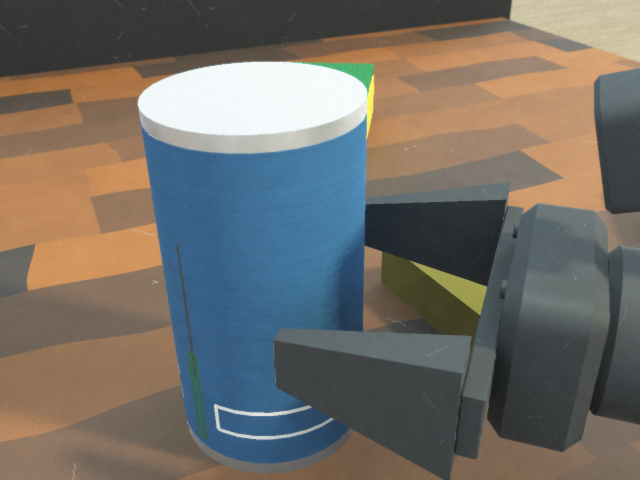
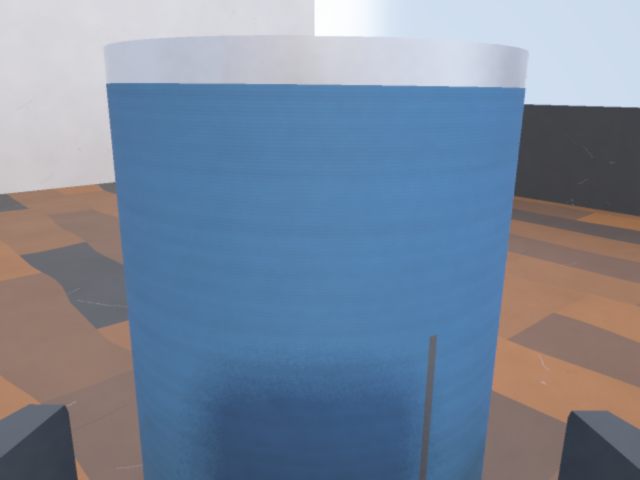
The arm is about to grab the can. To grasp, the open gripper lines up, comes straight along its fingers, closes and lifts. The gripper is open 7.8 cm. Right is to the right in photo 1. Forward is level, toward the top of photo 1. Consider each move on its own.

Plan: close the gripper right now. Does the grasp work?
No.

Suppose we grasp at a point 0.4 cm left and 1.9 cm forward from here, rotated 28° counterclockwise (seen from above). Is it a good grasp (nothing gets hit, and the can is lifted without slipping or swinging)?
No.

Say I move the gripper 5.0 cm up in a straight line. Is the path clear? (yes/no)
yes
